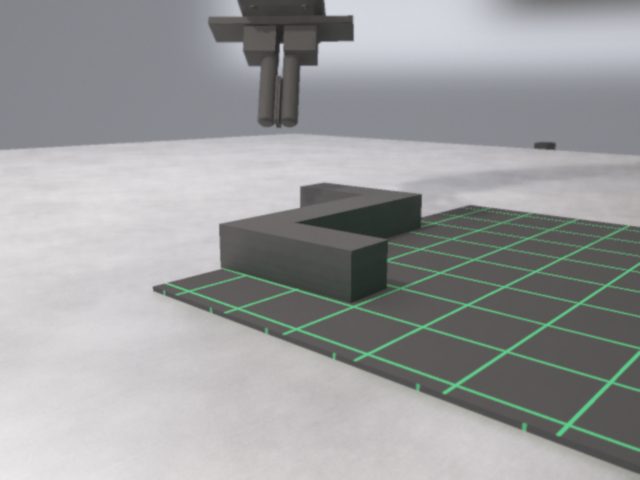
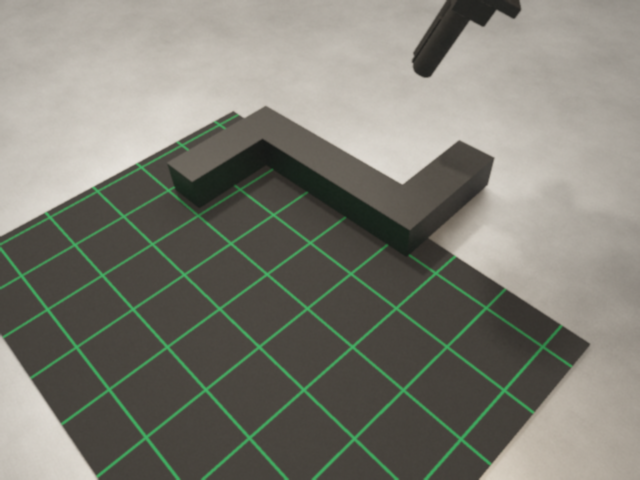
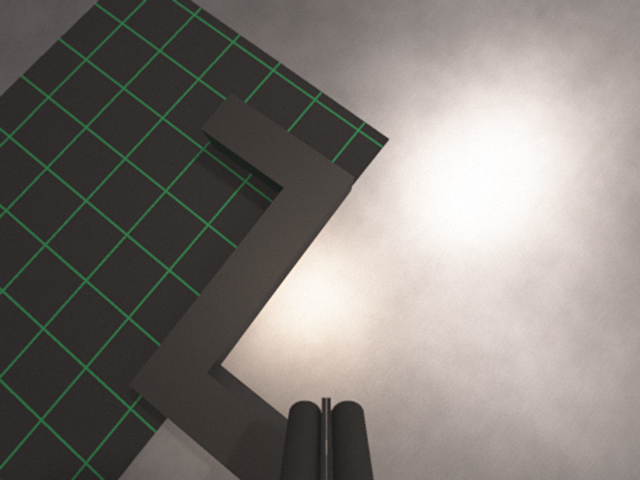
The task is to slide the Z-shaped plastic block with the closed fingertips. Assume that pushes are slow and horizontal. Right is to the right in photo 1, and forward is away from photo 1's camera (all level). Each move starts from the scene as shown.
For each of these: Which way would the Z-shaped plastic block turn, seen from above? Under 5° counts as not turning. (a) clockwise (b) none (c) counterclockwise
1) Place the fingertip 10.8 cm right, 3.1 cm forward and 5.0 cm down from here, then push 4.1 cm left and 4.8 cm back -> b
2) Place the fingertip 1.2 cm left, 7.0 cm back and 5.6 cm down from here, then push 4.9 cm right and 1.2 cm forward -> c
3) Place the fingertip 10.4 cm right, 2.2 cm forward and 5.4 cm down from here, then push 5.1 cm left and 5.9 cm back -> b
